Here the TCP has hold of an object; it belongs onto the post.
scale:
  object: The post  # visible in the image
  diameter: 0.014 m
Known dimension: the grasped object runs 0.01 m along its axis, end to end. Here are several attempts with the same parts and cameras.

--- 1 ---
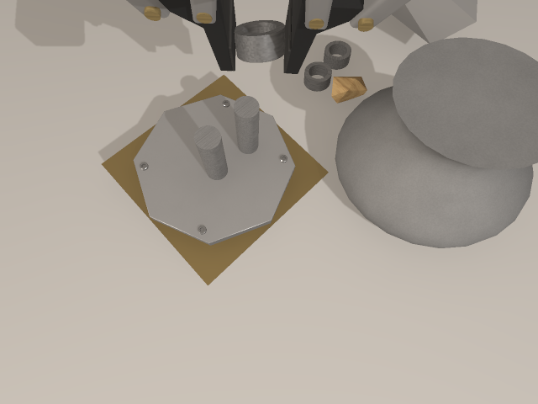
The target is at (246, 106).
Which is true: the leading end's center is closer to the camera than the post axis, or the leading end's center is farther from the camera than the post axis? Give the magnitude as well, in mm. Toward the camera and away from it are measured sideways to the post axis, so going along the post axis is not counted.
Farther, 3 mm
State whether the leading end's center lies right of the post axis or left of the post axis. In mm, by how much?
Right, 7 mm
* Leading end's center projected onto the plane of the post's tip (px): (259, 101)

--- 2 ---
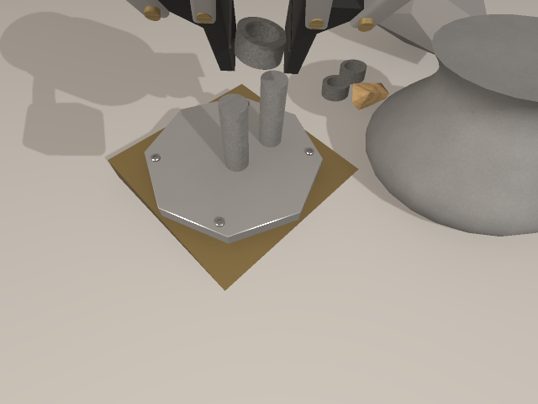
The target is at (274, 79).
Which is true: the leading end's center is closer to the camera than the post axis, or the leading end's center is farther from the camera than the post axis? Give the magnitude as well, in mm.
Closer, 8 mm
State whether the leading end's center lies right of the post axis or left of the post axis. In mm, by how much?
Left, 8 mm
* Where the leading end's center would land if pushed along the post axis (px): (257, 88)

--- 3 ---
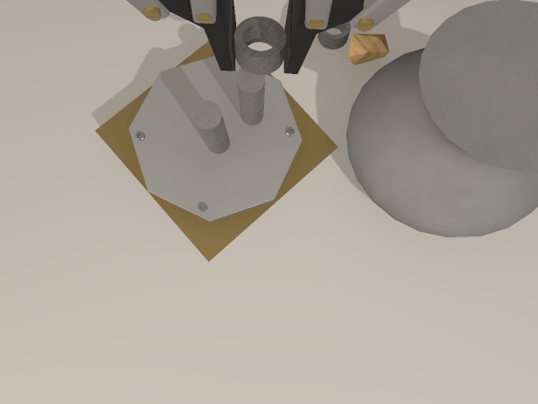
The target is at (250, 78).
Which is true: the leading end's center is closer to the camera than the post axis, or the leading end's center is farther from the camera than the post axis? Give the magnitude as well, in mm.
Farther, 4 mm
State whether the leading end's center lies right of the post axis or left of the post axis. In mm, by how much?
Right, 4 mm
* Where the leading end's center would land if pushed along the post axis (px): (259, 70)

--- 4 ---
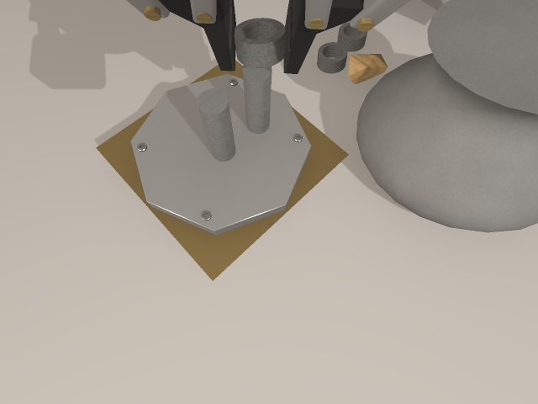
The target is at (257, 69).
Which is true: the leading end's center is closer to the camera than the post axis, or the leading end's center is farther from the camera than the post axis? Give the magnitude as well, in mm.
Closer, 2 mm
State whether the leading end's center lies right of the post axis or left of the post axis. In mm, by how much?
Right, 2 mm
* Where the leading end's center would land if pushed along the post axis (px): (261, 73)
